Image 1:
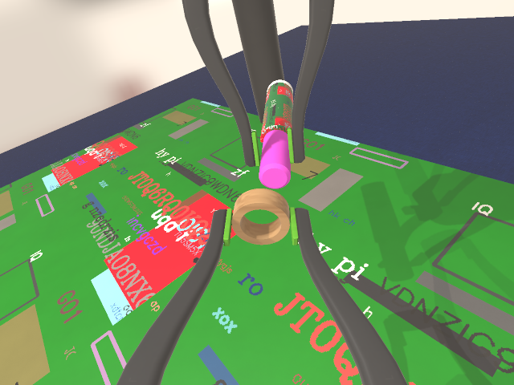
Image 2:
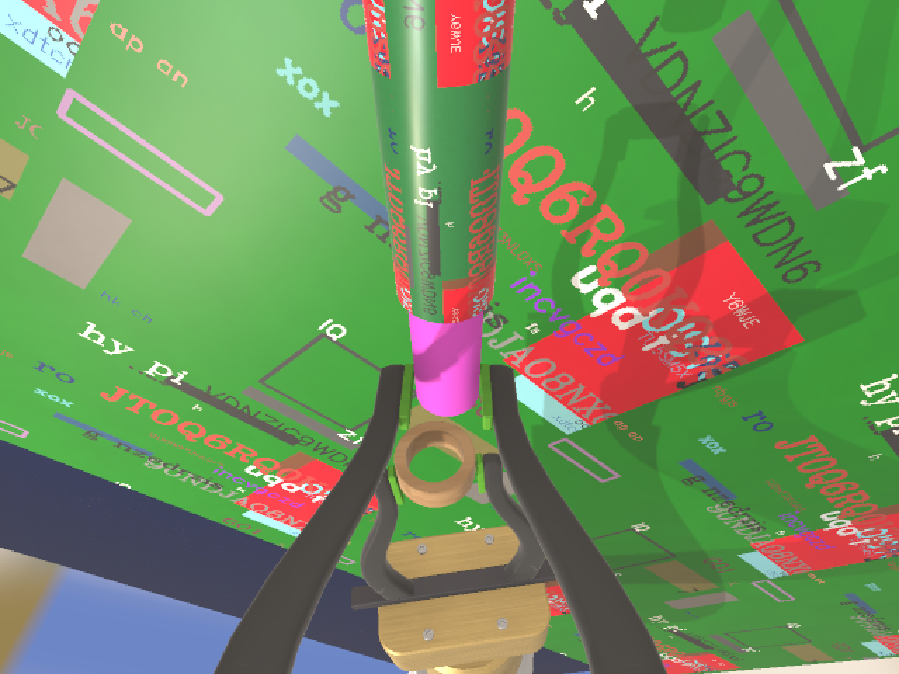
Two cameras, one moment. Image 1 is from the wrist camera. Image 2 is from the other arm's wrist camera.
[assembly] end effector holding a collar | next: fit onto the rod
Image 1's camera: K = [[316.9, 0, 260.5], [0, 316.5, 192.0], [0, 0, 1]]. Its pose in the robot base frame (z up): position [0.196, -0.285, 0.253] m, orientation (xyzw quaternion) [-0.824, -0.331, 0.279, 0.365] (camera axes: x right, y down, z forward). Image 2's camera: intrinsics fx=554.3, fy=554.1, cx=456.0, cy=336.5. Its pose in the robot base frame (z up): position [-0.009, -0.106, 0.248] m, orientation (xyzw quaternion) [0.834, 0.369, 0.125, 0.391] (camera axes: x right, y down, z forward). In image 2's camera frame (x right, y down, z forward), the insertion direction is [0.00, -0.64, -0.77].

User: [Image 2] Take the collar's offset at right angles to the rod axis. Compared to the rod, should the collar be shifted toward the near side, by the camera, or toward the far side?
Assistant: Toward the far side, 4 mm.

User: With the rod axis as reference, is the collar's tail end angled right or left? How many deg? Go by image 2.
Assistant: 1 degree right
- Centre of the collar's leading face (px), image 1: (261, 209)
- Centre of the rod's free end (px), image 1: (274, 178)
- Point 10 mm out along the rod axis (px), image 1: (273, 189)
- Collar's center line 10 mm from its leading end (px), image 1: (260, 224)
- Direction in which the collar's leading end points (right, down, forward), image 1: [0.05, -0.62, 0.78]
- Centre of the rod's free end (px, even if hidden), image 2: (447, 393)
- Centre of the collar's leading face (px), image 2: (434, 455)
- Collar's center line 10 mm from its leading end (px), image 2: (436, 469)
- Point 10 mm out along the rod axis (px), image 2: (448, 412)
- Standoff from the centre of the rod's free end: 30 mm
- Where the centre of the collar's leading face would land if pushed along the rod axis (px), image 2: (431, 404)
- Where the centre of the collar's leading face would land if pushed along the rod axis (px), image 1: (265, 173)

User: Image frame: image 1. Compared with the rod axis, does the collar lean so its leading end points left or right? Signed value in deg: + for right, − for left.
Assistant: -1
